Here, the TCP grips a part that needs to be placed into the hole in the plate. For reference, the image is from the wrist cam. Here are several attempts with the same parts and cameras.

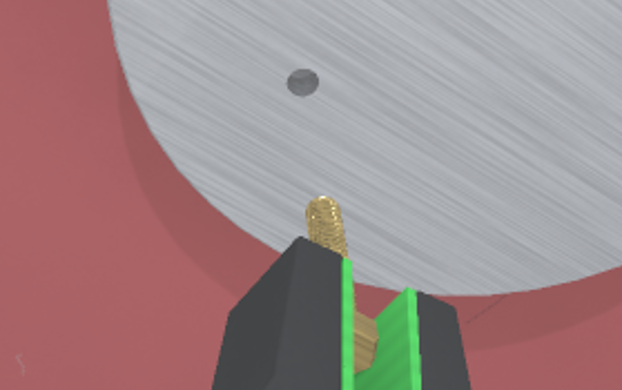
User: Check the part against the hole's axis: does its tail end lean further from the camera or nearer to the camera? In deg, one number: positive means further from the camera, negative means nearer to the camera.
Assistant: 0
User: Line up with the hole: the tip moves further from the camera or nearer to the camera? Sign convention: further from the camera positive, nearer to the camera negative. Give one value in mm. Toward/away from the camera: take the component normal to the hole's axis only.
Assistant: 0.0
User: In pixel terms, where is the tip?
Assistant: [322, 210]
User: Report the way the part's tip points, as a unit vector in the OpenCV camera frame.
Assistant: [-0.10, -0.52, 0.85]

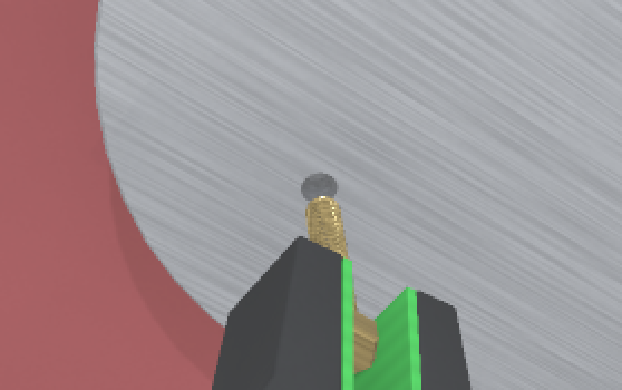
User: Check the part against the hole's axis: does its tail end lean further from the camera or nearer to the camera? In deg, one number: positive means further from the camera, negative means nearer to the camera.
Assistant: 0
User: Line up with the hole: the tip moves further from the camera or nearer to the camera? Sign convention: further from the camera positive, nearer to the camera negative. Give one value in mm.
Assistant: 0.0
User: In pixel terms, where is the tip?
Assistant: [322, 210]
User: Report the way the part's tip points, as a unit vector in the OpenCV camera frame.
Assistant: [-0.10, -0.52, 0.85]

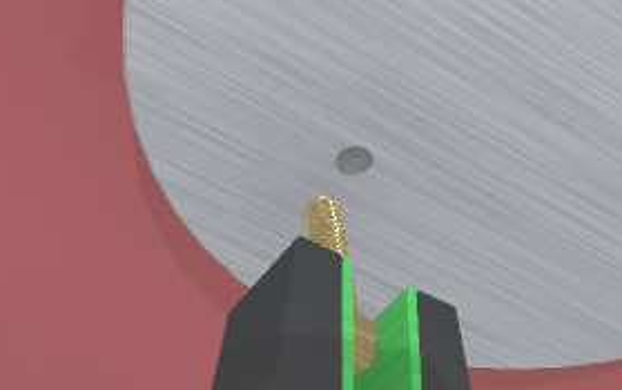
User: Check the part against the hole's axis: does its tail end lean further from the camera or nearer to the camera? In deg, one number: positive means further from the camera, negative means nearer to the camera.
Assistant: -7
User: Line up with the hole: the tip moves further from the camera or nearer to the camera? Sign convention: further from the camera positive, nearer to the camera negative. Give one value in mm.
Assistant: -4.8
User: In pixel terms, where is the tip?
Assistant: [322, 210]
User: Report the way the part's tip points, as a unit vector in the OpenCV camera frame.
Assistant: [-0.10, -0.52, 0.85]

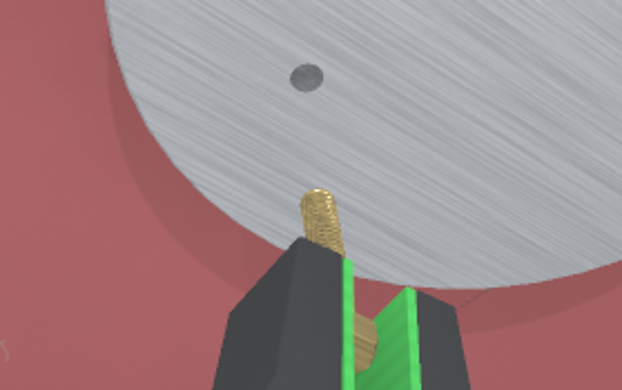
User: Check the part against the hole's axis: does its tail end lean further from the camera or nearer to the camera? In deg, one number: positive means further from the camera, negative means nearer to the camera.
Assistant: 0
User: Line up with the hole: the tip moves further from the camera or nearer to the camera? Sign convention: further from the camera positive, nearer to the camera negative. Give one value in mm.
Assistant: -1.2
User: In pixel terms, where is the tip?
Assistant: [317, 201]
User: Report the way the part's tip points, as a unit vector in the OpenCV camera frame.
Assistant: [-0.12, -0.57, 0.81]

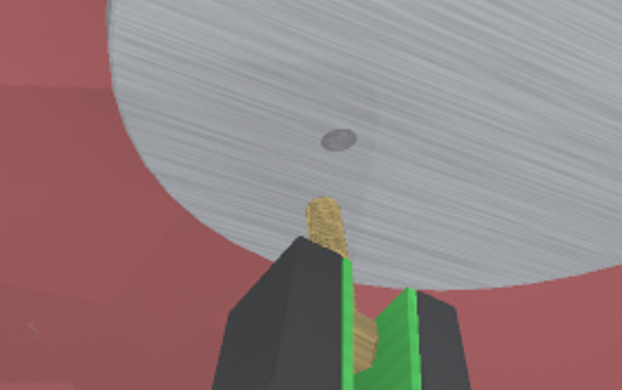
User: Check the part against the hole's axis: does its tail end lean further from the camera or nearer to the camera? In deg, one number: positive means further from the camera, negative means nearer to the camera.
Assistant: -19
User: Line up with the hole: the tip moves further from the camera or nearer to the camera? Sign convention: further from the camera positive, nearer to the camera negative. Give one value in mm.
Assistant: -1.0
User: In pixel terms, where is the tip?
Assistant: [322, 210]
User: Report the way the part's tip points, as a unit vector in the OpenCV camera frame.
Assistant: [-0.10, -0.52, 0.85]

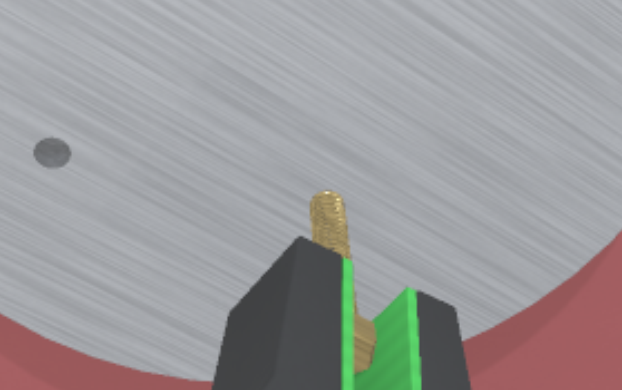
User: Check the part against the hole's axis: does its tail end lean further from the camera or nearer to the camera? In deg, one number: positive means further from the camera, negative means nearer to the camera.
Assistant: +3
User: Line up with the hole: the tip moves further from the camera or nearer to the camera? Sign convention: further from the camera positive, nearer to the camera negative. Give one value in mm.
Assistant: -1.3
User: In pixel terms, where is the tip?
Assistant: [326, 203]
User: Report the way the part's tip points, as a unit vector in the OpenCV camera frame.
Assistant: [-0.07, -0.56, 0.83]

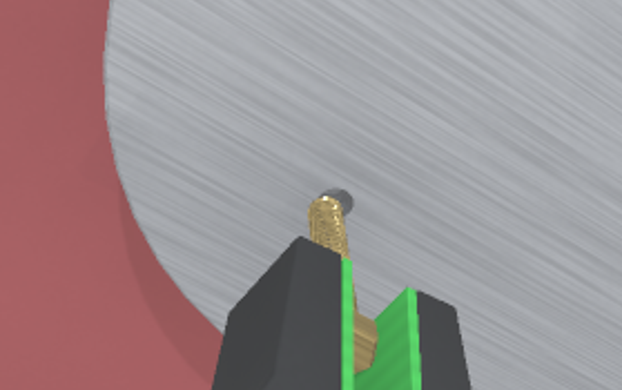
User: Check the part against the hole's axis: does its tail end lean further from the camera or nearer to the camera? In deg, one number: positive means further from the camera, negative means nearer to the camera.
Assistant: 0
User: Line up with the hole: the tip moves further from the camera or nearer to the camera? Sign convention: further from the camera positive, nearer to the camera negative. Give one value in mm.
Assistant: -0.5
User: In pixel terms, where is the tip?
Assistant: [324, 210]
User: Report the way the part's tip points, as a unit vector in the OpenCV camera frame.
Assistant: [-0.08, -0.52, 0.85]

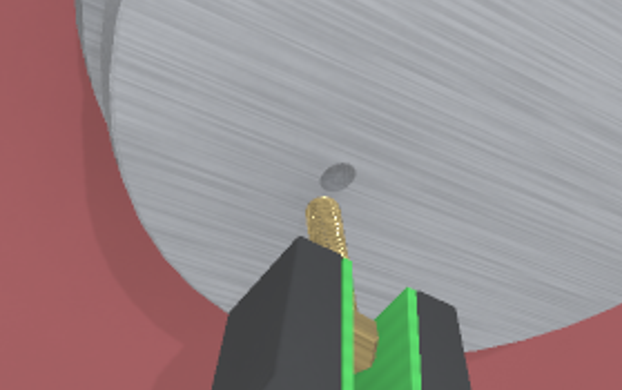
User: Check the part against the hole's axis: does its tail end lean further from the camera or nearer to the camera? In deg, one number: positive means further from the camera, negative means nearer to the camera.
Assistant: -13
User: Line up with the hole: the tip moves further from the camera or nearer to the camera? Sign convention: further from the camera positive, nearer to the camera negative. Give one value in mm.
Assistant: -2.2
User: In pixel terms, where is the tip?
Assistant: [322, 210]
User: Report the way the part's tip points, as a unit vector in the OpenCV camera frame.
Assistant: [-0.10, -0.52, 0.85]
